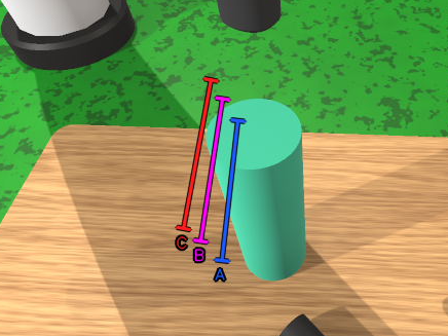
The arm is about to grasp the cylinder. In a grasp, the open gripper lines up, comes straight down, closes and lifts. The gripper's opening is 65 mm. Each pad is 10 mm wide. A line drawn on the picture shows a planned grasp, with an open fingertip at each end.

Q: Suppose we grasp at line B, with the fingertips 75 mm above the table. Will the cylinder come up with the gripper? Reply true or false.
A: false
